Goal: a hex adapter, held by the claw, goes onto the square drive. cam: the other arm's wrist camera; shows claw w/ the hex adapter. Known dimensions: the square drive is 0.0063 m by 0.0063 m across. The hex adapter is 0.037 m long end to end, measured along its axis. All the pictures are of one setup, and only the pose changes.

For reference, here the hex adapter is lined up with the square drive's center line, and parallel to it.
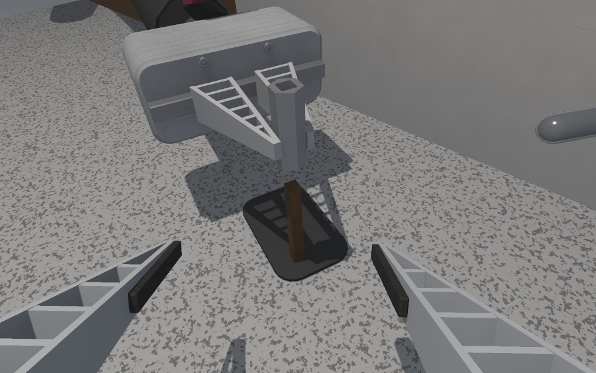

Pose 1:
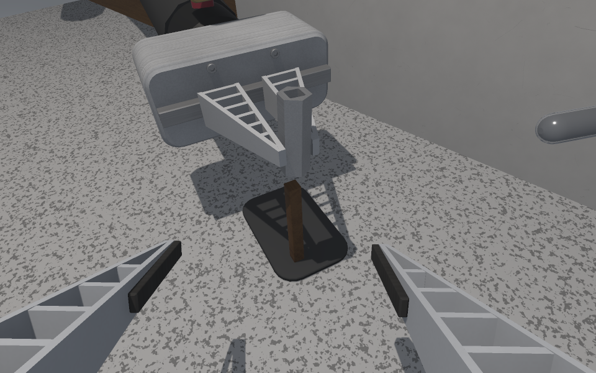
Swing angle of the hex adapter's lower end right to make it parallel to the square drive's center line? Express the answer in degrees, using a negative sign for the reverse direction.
2

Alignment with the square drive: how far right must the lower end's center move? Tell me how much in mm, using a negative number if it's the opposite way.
-2

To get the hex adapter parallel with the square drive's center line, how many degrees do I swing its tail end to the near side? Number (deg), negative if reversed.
2

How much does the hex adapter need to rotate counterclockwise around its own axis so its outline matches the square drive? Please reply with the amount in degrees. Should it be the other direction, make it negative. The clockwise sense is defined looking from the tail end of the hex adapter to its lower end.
1

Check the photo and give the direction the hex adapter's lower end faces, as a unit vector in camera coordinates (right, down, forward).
[0.00, 0.77, 0.64]

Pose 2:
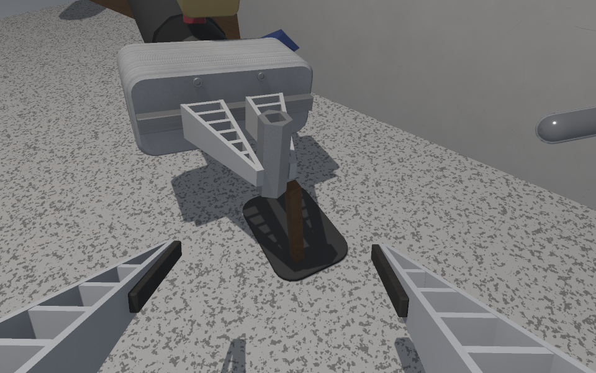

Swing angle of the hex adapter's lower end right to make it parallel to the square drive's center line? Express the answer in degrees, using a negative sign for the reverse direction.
8

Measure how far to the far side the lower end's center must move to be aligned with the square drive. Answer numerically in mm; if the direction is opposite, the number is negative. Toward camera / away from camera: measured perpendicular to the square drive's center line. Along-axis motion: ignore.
4

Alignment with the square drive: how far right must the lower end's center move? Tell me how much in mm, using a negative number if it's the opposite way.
10

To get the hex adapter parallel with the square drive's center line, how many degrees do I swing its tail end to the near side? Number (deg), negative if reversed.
3

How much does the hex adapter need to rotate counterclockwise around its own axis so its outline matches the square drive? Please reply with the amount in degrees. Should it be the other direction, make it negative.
1

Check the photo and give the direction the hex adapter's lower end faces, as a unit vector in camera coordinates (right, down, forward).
[-0.09, 0.78, 0.62]

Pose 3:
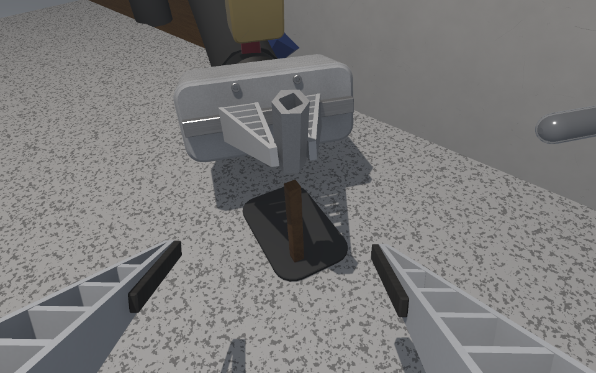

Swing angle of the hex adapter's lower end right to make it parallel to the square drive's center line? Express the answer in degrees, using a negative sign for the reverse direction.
2

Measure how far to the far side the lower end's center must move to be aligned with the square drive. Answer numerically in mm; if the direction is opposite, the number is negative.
-1

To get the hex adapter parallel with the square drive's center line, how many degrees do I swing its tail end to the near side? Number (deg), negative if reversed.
-15

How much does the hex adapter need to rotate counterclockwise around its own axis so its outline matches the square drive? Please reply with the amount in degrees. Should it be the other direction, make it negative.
-5

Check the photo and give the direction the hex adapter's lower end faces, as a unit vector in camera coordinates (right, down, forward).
[-0.01, 0.54, 0.84]

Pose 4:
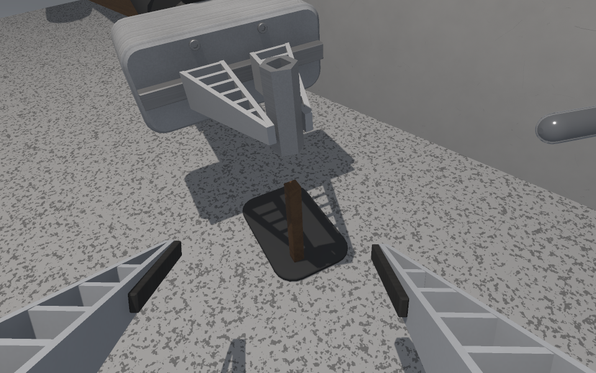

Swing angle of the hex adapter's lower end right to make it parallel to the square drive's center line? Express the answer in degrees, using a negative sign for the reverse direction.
-2

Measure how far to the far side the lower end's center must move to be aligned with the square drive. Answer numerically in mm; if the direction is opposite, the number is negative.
2

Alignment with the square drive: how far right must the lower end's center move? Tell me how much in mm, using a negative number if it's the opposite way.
1

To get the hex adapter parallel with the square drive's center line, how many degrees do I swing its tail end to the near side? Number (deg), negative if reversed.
-1

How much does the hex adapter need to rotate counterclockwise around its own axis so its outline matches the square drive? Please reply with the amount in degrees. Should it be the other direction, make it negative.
-13

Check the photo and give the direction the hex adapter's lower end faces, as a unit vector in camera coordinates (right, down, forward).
[0.07, 0.73, 0.68]

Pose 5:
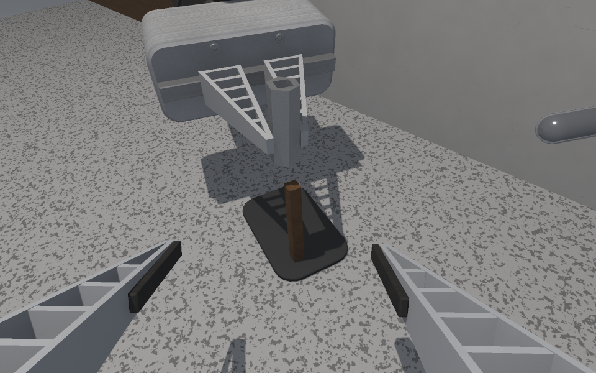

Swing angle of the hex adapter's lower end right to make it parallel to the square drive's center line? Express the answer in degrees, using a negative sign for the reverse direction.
3

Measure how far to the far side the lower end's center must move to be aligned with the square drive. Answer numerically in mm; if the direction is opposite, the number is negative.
-6

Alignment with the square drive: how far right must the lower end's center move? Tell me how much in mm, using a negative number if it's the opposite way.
3

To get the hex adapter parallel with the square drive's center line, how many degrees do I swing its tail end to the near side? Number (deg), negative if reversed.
1

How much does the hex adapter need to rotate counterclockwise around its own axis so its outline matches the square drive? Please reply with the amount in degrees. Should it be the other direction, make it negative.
7

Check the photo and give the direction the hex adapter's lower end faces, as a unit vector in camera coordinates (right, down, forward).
[-0.01, 0.76, 0.65]

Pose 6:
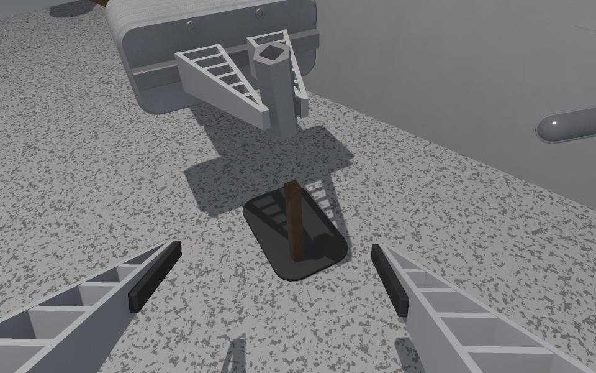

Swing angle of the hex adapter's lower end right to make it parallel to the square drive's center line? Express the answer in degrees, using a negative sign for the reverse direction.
-3

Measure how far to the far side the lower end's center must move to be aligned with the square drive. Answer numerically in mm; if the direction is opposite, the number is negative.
-5

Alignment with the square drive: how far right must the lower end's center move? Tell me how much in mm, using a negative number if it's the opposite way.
2

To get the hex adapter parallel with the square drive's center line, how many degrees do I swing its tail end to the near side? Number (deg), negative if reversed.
-13

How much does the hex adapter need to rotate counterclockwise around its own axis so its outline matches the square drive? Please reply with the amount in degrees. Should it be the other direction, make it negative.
-28

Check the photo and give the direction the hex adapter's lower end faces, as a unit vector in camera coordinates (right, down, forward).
[0.08, 0.57, 0.82]

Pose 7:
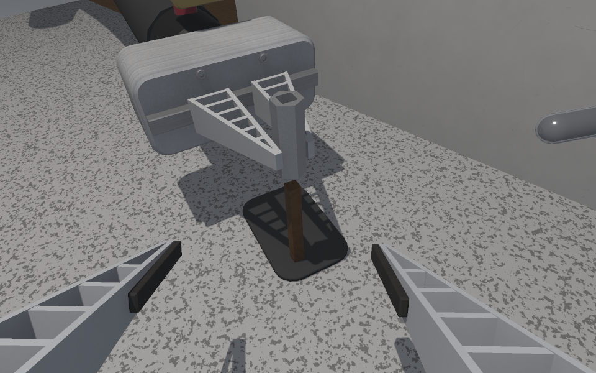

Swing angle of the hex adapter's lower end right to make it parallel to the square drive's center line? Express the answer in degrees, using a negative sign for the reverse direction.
0

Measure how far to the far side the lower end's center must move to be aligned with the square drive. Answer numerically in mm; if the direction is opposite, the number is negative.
0

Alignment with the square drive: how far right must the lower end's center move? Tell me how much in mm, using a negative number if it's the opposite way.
0

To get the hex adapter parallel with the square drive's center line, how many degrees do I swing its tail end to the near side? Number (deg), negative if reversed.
0

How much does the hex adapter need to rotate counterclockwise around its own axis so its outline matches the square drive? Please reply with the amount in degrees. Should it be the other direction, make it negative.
0

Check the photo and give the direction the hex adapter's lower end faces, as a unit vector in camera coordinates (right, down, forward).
[0.04, 0.74, 0.67]
